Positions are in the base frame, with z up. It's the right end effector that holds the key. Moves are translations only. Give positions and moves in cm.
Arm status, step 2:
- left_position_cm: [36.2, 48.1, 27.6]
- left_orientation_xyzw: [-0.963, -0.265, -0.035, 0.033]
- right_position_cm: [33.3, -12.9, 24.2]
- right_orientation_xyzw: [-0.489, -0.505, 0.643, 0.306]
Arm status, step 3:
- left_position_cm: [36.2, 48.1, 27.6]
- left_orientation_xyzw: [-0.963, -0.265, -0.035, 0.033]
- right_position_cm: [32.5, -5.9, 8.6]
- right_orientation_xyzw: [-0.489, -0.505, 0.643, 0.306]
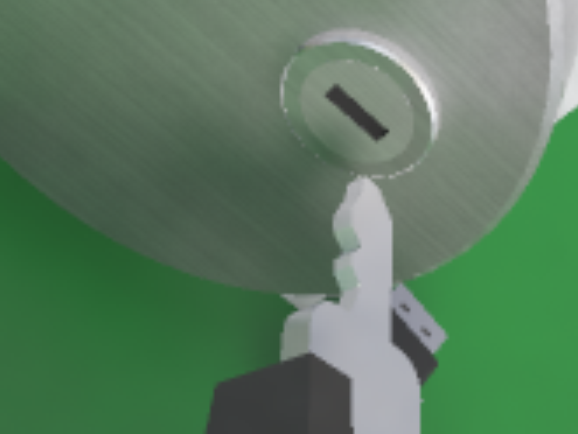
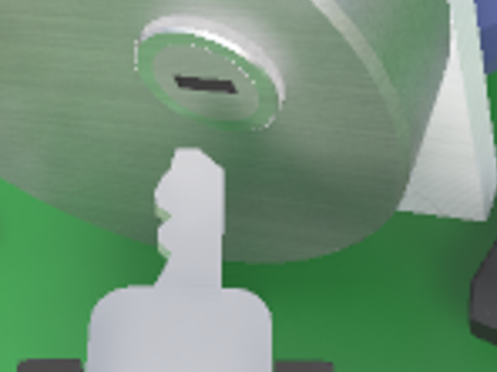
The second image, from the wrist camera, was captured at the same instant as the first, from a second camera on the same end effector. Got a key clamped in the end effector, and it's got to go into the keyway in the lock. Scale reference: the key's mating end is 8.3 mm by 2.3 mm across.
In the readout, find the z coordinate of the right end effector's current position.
8.6
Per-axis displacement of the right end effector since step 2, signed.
[-0.8, 7.0, -15.6]
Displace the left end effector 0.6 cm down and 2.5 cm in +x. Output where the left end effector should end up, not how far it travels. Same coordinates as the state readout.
[38.7, 48.1, 27.0]
